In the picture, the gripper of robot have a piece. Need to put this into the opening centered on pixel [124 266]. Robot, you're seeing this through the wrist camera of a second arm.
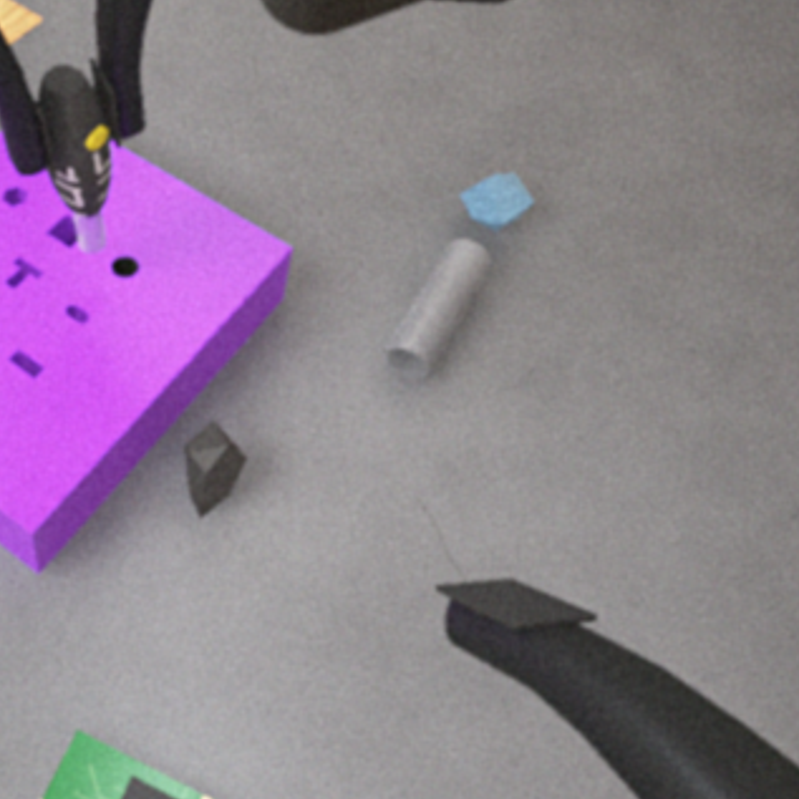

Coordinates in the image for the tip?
(93, 243)

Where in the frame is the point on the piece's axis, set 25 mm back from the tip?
(81, 177)

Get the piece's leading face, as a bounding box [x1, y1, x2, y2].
[79, 232, 106, 254]

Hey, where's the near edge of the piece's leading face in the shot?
(93, 254)

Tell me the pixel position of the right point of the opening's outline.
(138, 266)

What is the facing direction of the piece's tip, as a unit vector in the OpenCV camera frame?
[0.07, 0.56, 0.82]

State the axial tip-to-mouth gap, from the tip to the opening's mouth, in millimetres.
11.8 mm

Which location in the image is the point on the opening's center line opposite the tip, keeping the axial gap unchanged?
(124, 237)

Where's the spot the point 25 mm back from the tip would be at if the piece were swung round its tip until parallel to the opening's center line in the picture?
(90, 173)

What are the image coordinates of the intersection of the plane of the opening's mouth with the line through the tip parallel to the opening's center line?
(94, 272)

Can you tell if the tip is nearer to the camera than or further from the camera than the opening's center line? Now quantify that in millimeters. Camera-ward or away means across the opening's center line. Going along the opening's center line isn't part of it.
nearer, 1.6 mm

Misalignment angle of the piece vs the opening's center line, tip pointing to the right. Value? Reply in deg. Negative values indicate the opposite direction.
5

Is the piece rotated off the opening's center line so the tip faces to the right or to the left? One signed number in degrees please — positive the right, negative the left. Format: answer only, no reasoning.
5

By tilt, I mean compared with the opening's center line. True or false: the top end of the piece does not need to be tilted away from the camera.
False

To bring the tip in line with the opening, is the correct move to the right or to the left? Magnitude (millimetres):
right, 7.7 mm

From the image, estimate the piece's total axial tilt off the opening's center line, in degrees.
5°
